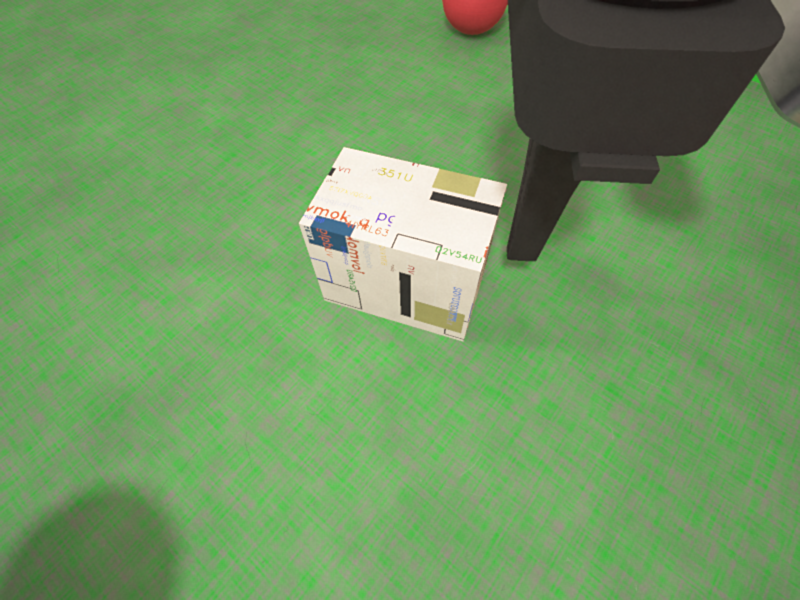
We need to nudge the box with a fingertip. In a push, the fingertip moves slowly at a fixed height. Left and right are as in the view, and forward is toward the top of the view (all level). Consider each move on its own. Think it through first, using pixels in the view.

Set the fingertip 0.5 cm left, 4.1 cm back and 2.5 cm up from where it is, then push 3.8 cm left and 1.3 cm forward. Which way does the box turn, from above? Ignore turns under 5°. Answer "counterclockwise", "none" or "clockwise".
Center of mass: [406, 248]
Path: [535, 298] to [445, 273]
Looking along the push, its line passes 2.6 cm left of the center of mass.
Pushing on the left turns it clockwise.
Answer: clockwise

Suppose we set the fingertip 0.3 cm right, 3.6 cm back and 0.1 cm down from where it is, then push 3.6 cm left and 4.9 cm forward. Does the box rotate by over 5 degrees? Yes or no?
Center of mass: [406, 248]
Path: [535, 316] to [456, 238]
Looking along the push, its line passes 2.7 cm right of the center of mass.
Pushing on the right turns it counterclockwise.
Answer: Yes
